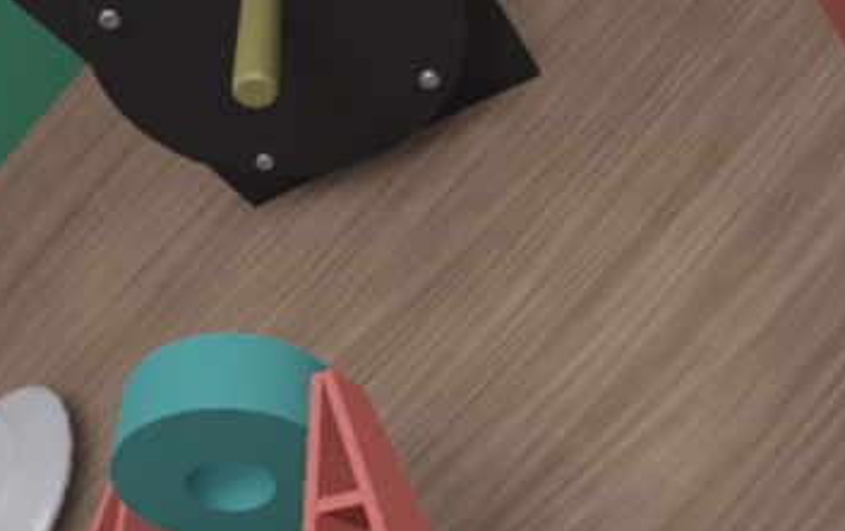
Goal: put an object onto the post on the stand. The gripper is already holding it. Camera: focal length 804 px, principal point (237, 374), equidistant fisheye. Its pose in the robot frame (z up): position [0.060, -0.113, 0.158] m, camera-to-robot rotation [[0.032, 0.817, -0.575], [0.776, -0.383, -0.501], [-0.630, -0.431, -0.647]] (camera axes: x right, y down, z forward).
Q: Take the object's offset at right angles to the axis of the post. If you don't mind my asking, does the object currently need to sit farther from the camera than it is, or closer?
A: farther
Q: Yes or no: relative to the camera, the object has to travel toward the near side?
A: No
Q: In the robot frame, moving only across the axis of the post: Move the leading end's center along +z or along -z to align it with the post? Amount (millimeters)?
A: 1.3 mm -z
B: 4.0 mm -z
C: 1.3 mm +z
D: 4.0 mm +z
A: B
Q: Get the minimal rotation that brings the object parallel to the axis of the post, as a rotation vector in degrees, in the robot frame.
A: [1, 9, -7]
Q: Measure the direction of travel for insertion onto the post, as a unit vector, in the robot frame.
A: [-0.99, 0.12, 0.00]
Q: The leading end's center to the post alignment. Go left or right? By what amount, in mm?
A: Left, 0.8 mm
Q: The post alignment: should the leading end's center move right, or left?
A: Left
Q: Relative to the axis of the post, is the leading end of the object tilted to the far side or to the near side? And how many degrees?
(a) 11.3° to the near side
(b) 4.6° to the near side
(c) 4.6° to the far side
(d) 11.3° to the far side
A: d
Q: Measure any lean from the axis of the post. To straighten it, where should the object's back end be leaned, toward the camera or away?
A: It should be leaned away from the camera.
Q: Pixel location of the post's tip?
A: (255, 93)
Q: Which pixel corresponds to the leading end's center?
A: (236, 412)
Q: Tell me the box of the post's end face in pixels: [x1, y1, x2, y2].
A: [236, 78, 273, 106]
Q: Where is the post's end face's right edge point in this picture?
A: (273, 94)
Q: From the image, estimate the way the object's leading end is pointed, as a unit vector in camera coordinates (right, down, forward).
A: [0.06, -0.74, 0.67]
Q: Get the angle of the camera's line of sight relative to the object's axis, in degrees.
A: 50.7°
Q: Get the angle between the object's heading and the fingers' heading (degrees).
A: 16.4°
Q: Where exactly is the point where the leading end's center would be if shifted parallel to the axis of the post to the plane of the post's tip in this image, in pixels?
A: (260, 71)
